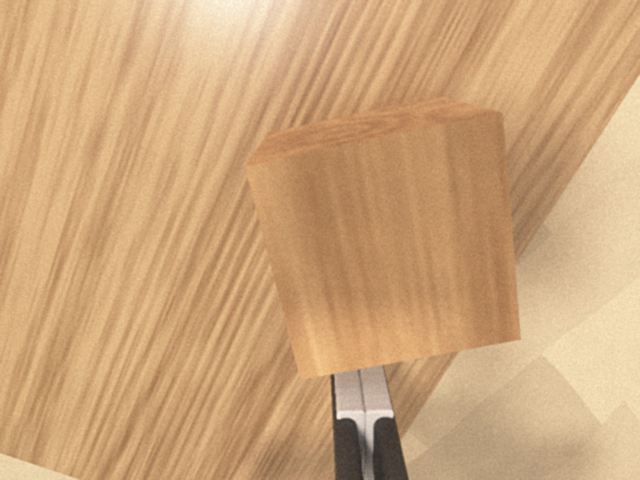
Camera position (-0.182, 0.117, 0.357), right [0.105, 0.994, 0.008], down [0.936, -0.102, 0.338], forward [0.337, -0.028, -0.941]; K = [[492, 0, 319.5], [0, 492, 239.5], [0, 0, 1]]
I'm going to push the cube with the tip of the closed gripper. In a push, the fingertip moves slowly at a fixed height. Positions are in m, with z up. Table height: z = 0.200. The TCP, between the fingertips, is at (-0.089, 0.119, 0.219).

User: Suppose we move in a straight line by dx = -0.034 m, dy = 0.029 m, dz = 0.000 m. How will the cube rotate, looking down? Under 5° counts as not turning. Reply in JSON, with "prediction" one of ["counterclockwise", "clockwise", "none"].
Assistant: {"prediction": "counterclockwise"}
